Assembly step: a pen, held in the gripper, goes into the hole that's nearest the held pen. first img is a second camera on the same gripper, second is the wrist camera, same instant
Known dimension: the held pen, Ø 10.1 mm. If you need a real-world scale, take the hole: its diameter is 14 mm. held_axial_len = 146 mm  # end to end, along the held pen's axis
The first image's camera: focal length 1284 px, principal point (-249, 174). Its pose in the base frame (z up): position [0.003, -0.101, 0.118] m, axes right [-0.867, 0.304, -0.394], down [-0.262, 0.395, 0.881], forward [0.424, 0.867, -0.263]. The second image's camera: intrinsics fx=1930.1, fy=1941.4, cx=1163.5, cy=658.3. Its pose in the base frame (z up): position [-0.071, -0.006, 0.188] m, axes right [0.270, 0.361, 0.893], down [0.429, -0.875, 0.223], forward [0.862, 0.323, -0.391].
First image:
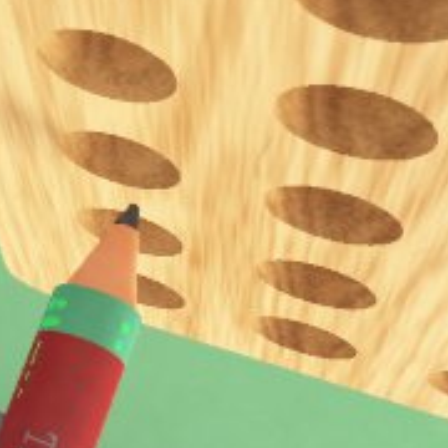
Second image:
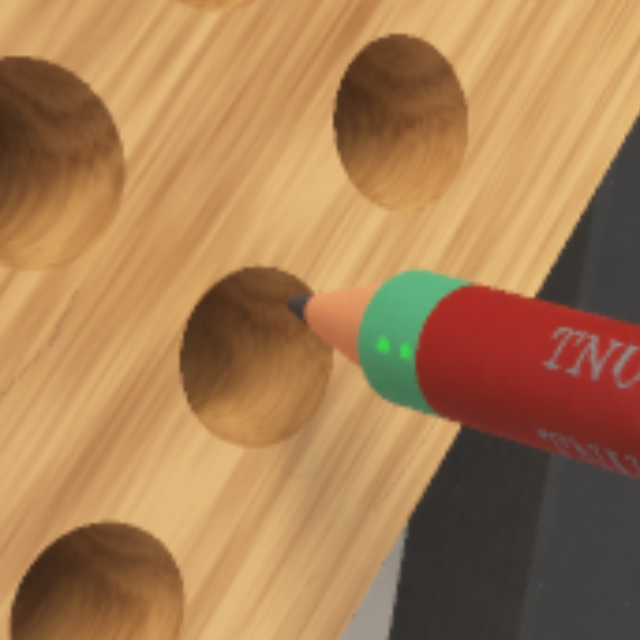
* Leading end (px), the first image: (134, 205)
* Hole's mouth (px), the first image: (118, 160)
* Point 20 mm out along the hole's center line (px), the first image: (60, 321)
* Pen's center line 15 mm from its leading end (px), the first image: (90, 322)
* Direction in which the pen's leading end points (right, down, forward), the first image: [0.41, -0.86, 0.30]
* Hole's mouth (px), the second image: (259, 358)
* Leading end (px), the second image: (292, 303)
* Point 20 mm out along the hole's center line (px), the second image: (453, 402)
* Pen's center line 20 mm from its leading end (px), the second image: (485, 358)
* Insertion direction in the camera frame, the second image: [-0.89, -0.22, 0.39]
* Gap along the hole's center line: 3 mm
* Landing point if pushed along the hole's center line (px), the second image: (261, 297)
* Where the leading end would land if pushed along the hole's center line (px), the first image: (143, 180)
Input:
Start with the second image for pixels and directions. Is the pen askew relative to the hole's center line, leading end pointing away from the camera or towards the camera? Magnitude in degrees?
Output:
1° away
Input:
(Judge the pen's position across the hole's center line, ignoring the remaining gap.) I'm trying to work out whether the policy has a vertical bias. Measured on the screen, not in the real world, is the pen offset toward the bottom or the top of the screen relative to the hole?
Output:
Top
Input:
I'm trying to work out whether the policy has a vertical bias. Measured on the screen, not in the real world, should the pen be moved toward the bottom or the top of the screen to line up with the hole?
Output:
Bottom
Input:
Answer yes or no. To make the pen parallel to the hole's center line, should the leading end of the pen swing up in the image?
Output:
No
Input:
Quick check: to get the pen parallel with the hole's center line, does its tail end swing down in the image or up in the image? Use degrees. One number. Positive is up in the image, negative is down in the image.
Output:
3
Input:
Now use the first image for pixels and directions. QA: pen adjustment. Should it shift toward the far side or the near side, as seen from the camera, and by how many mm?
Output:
Near side, 3 mm
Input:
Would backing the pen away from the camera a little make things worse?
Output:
Yes
